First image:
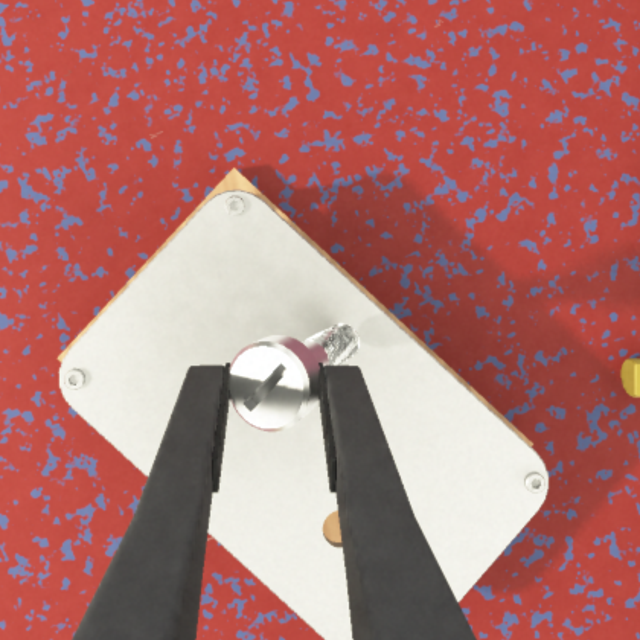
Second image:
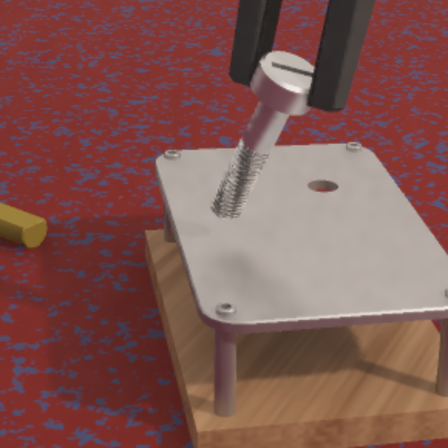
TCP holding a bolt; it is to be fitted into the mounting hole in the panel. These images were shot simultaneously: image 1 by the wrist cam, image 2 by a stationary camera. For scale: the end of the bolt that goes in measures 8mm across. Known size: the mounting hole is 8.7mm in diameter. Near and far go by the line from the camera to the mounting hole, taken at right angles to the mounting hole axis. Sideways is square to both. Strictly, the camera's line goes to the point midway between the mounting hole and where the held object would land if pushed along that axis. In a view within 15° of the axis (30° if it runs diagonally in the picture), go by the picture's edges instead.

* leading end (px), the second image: (224, 210)
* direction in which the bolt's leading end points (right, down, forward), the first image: [0.38, 0.02, 0.92]
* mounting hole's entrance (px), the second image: (322, 186)
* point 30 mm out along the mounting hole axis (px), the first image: (362, 596)
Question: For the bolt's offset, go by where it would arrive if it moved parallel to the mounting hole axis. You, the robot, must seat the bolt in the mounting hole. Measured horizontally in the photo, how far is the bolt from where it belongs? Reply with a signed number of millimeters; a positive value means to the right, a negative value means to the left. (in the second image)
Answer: -25.5 mm
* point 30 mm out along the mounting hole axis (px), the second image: (327, 82)
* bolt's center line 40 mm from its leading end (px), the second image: (285, 84)
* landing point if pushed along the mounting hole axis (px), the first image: (338, 335)
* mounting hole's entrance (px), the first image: (341, 529)
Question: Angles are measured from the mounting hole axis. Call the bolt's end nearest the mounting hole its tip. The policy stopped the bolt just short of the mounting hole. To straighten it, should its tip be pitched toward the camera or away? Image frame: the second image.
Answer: Its tip should be pitched toward the camera.
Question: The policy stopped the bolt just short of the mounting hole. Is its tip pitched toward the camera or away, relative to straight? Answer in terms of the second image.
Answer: Its tip is pitched away from the camera.
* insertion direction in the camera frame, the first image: [-0.05, 0.04, 1.00]
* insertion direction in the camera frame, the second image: [-0.05, 0.91, 0.41]
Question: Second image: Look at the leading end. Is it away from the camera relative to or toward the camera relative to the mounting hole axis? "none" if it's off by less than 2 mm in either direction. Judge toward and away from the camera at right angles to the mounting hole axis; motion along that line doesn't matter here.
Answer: toward
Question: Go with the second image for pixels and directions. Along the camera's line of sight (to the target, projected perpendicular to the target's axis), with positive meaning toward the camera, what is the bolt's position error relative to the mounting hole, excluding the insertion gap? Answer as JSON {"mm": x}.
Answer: {"mm": 36.4}
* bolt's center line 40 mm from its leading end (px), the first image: (275, 381)
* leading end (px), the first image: (343, 341)
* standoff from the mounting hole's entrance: 7.7 mm
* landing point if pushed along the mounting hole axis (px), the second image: (223, 238)
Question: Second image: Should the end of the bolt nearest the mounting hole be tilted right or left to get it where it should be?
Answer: right
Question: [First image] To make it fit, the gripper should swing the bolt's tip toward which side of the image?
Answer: Left
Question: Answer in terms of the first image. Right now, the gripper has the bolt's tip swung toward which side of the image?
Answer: Right
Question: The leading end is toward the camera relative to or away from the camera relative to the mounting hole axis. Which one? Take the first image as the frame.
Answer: toward
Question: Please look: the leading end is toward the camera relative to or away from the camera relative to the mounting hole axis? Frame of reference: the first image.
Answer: toward
